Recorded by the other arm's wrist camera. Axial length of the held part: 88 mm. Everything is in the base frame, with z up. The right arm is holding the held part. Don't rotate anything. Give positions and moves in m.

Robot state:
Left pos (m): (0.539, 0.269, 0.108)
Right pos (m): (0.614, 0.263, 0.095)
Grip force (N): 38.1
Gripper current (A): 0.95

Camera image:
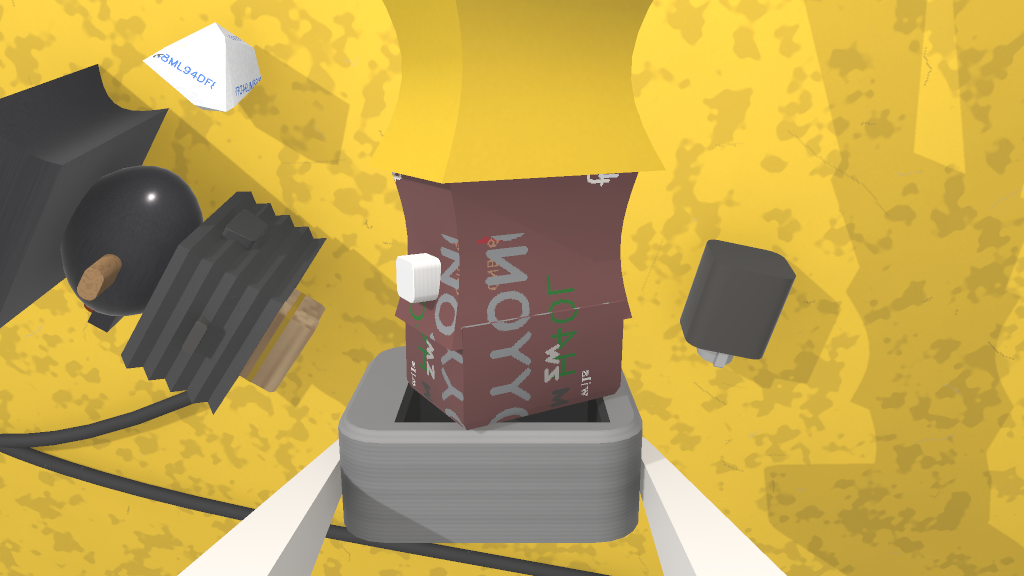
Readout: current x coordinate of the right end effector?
0.614 m
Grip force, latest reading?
38.1 N
